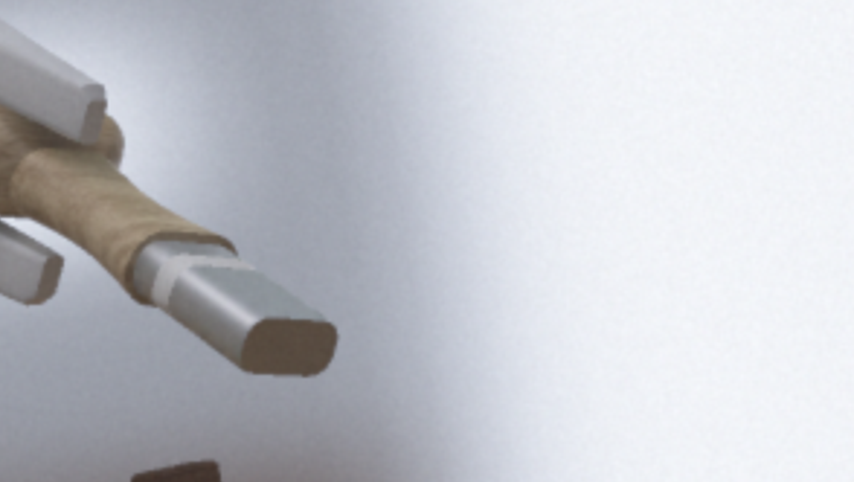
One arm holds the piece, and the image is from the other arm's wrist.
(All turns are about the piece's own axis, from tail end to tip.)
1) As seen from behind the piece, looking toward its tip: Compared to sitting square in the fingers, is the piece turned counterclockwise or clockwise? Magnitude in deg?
0°

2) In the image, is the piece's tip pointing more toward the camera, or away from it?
toward
